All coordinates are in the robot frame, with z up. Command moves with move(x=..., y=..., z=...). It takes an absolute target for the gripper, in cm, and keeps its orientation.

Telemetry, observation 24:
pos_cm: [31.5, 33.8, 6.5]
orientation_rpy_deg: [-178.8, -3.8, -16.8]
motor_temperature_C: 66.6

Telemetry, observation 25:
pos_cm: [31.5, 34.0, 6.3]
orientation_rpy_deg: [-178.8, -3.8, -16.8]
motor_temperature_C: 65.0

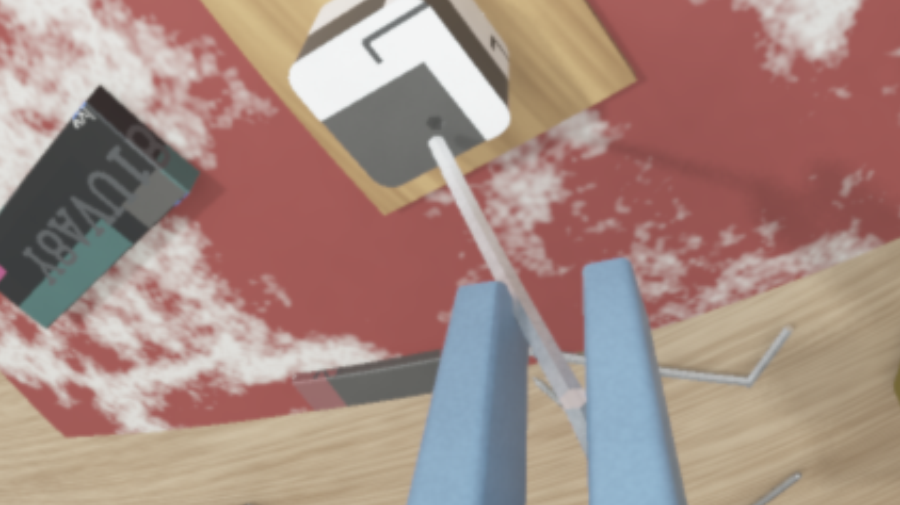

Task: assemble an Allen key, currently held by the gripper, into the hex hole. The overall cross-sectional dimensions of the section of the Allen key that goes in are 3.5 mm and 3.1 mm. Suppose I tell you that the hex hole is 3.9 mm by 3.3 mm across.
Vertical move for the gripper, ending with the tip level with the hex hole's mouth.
move(x=31.5, y=34.0, z=5.7)
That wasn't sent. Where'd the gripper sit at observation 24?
[31.5, 33.8, 6.5]
